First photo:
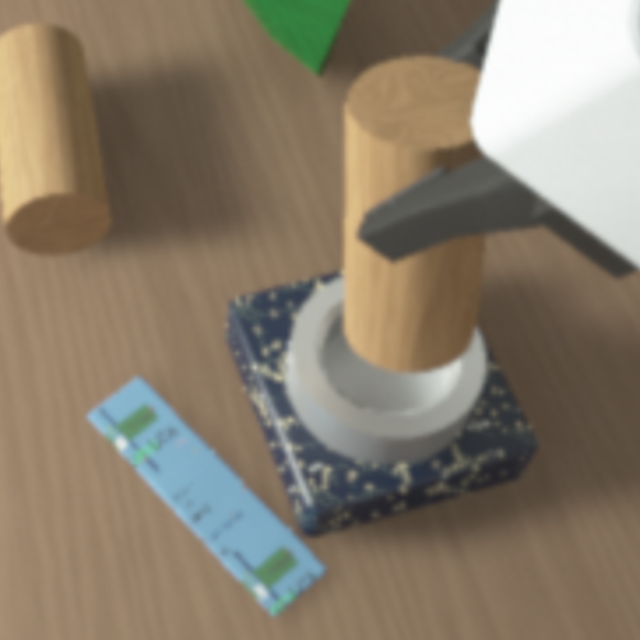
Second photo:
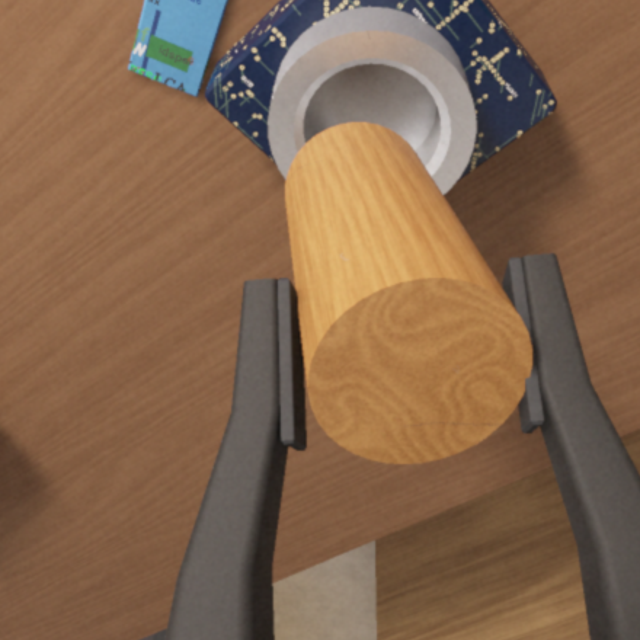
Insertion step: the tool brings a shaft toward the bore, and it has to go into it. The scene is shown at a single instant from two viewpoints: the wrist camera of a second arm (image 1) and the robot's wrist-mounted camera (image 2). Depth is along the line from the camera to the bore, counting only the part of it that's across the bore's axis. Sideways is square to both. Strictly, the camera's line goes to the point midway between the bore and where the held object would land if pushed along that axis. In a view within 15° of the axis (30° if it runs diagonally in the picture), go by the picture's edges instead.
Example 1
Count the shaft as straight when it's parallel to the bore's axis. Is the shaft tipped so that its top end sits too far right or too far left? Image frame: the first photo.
left

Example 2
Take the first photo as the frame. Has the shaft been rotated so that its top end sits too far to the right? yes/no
no

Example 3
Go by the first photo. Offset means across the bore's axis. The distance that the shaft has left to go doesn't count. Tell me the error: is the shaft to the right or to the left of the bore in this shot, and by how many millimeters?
To the right, 2.8 millimeters

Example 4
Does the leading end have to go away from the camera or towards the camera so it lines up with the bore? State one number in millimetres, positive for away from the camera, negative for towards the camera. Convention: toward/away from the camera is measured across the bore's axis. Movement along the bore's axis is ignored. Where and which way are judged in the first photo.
+3.8

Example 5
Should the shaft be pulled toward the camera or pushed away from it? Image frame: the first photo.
pushed

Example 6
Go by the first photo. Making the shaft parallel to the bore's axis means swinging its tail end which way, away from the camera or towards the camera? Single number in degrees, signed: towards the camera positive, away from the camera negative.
+9

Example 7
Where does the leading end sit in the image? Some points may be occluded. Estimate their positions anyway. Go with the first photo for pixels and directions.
(408, 324)

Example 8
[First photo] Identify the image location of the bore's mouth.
(388, 350)

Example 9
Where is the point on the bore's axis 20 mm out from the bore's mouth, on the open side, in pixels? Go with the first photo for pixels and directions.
(401, 307)

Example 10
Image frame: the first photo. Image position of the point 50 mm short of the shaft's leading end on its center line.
(419, 159)

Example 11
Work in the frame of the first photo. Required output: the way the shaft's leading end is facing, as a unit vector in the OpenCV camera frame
[0.11, 0.72, 0.68]

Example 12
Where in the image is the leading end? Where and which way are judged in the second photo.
(356, 192)

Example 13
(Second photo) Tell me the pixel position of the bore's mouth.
(372, 134)

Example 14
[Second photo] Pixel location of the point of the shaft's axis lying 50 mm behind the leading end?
(400, 317)

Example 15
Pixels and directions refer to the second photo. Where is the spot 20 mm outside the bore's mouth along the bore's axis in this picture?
(373, 180)

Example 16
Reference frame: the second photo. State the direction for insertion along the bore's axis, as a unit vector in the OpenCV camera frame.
[-0.02, -0.64, 0.77]

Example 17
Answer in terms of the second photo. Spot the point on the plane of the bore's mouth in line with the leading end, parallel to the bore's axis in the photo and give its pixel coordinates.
(356, 146)

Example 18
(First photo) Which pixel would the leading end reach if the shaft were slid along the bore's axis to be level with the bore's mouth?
(395, 366)
